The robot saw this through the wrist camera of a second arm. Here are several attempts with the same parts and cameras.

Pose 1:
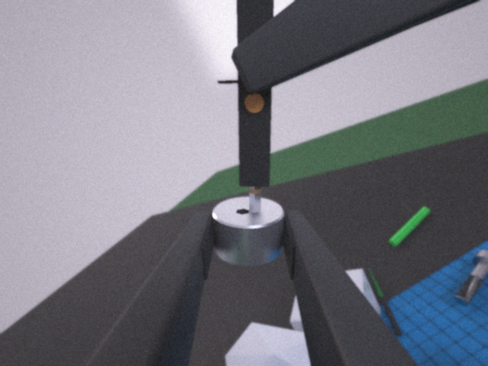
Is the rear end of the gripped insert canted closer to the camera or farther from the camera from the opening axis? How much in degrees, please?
0°

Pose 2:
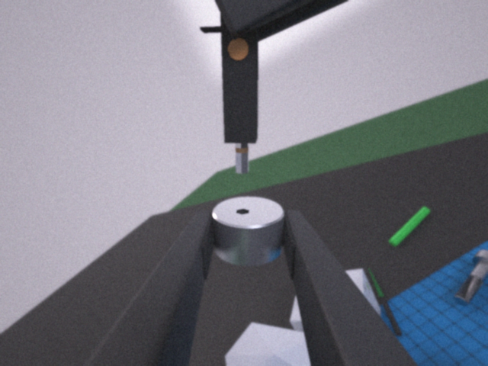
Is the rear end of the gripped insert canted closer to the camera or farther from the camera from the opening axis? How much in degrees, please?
0°

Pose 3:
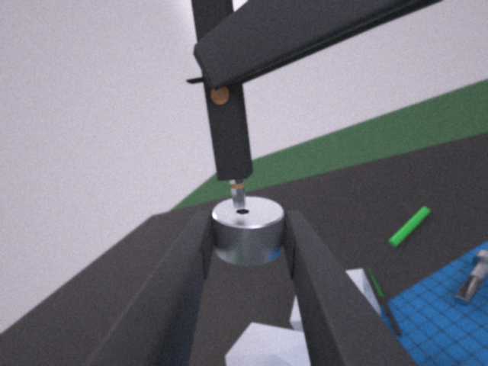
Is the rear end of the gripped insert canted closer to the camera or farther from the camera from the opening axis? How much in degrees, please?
Farther, 7°

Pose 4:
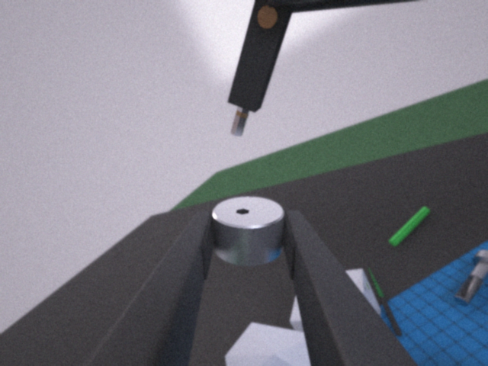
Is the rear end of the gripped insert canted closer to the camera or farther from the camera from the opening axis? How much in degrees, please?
Closer, 10°

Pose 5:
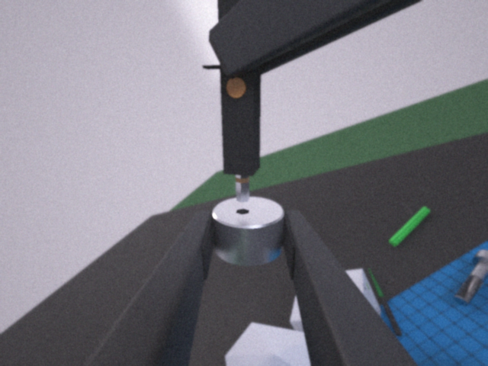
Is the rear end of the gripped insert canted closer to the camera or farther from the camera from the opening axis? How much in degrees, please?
0°

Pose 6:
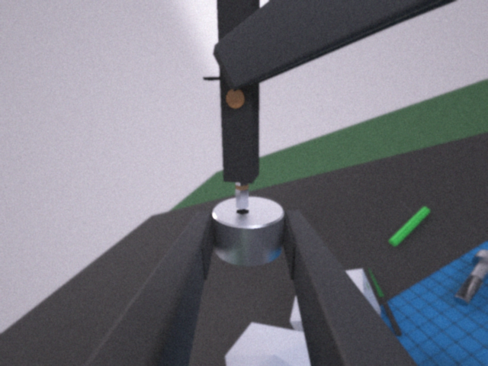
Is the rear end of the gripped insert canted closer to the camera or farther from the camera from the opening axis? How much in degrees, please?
Farther, 1°

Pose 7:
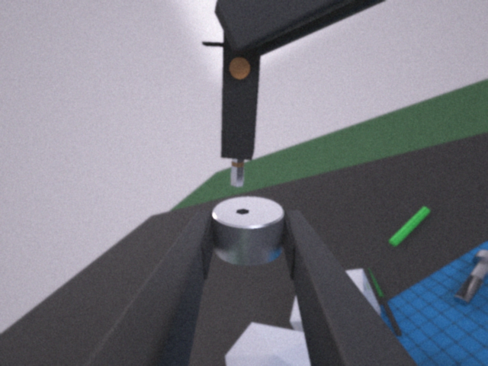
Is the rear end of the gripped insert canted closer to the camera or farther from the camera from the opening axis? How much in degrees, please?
Closer, 3°

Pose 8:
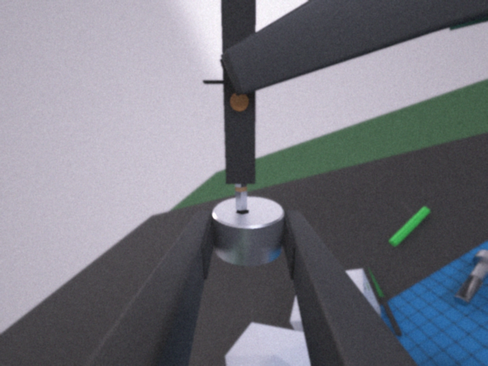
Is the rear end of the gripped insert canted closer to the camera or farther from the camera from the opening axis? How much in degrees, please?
Farther, 3°
